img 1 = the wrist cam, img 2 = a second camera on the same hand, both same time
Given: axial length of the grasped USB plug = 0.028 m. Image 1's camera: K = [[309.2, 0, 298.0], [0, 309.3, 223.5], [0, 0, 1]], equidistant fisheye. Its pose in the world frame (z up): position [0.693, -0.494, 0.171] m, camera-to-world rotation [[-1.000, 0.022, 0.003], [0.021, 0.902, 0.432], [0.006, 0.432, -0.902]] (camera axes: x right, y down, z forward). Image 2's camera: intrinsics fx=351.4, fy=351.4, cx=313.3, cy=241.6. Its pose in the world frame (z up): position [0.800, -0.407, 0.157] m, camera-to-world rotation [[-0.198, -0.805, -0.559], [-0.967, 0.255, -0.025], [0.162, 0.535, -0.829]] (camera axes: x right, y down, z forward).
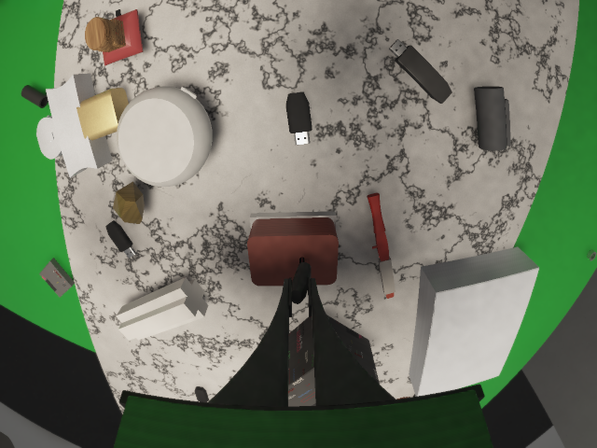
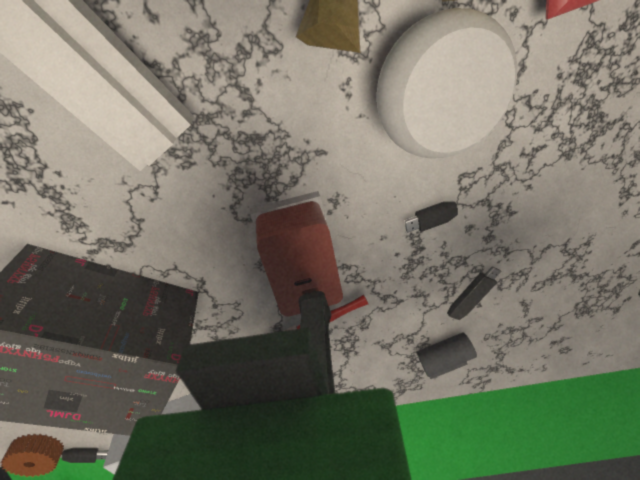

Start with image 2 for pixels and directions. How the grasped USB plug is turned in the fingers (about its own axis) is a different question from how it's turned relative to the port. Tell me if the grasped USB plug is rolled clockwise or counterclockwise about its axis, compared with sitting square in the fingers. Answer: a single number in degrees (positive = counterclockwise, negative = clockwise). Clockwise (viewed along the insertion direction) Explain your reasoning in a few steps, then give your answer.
Across its tip, its midline runs from (301, 293) to (318, 288)
Square in the fingers, that would run from (301, 293) to (318, 288)
So it's rolled about 0°
=> 0
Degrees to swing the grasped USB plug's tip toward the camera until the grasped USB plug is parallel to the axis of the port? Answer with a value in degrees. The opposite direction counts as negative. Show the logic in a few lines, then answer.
Tip at (309, 291)
10 mm back along its center line: (312, 302)
If it were straight, that would be at (313, 305)
The difference has a component of 3.4 px toward the camera
At about 1.66 px/mm, that's 3.4 / 1.66 = 2.0 mm
Its tail end leans asin(2.0 / 10) = 12° that way, so its tip points away from the camera
=> 12
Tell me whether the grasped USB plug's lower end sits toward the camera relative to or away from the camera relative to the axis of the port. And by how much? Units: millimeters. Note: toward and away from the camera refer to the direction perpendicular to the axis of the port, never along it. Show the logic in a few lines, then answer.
Image 2: tip at (309, 291), port at (303, 282)
Image 1: tip at (307, 264), port at (302, 263)
Let g be the gap along the axis, d the offset away from image 2's camera, and s the offset to the right in image 2
s ≈ 2.2 mm
In image 2 it looks 4.8 mm out along the axis: 0.64 g + 0.77 d - 0.01 s = 4.8
In image 1 it looks 2.7 mm across the axis (right is positive): 1.0 d + 0.05 s = 2.7
Solving: g = 4.4 mm, d = 2.6 mm
=> 2.6 mm away
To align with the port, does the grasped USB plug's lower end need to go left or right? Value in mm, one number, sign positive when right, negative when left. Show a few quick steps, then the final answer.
Tip at (309, 291), port at (303, 282)
Gap along the axis ≈ 4.4 mm
Pushed straight in, it lands at (308, 285)
Its miss has a component of 4.7 px right
Scale that way ≈ 2.1 px/mm
Offset = 4.7 / 2.1 = 2.2 mm
=> -2.2
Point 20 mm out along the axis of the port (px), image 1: (302, 285)
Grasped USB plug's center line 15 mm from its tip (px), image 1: (301, 280)
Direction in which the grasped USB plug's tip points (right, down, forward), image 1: [0.20, -0.41, 0.89]
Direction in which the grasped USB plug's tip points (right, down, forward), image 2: [-0.13, -0.35, 0.93]
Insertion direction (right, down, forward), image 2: [-0.16, -0.54, 0.83]
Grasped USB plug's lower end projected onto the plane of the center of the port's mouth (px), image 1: (307, 260)
